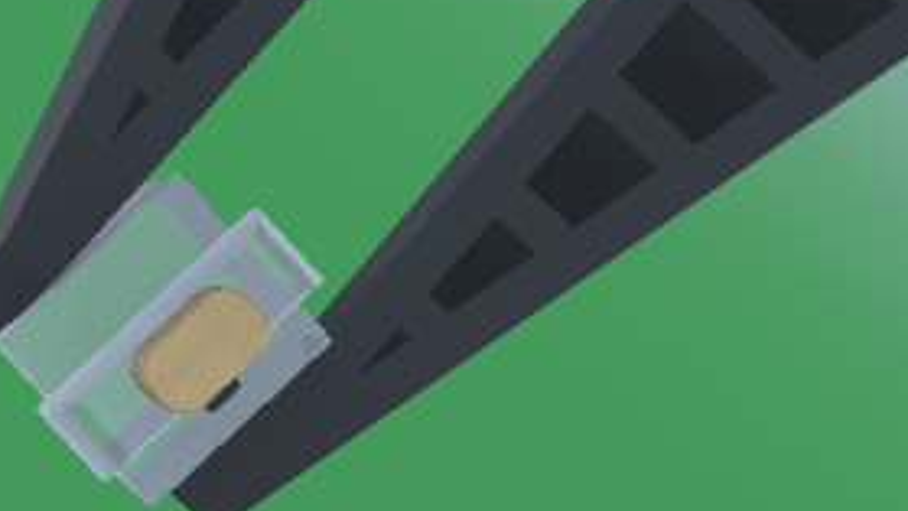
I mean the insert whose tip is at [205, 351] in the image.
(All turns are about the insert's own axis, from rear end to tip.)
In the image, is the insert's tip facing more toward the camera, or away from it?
toward
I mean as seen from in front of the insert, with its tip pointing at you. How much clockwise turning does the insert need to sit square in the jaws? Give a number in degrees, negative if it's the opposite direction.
-5
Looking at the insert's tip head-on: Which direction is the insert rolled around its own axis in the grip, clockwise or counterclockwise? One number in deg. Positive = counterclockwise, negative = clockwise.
-5
